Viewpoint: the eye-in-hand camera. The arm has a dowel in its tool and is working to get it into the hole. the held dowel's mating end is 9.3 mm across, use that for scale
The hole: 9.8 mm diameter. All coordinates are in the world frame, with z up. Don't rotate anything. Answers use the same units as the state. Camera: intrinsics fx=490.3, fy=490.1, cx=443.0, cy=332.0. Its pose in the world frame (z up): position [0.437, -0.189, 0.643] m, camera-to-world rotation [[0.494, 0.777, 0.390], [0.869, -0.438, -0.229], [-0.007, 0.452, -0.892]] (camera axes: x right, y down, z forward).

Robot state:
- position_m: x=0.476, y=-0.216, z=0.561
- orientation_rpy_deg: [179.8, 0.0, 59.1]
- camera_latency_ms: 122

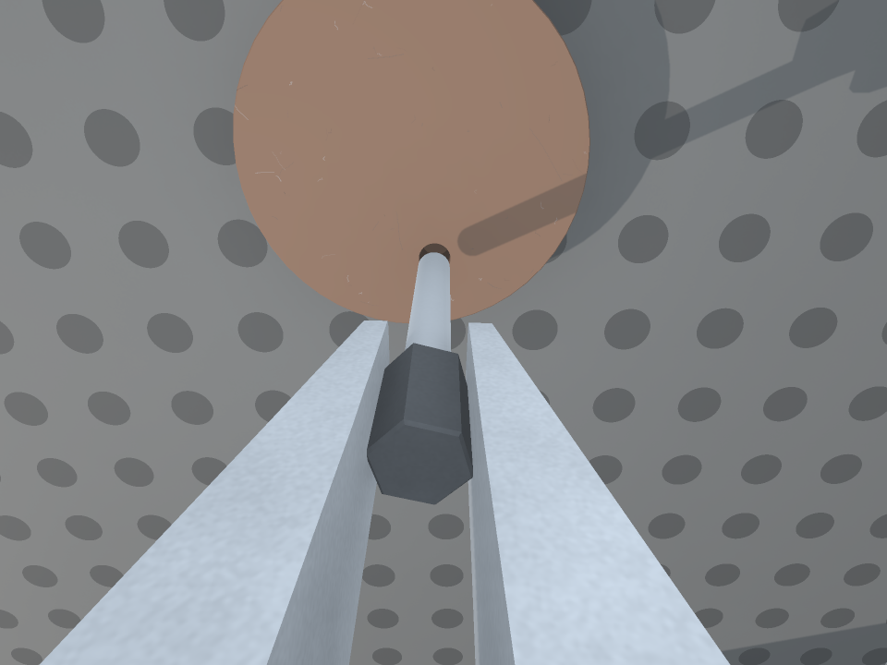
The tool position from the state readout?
x=0.476, y=-0.216, z=0.561
